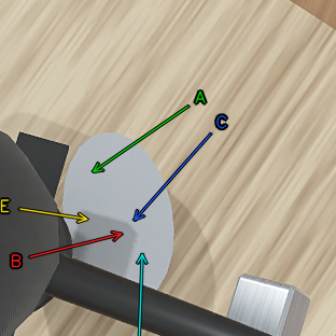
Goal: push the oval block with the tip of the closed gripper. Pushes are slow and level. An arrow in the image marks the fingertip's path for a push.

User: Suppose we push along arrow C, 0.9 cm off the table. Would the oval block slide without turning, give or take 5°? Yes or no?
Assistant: No
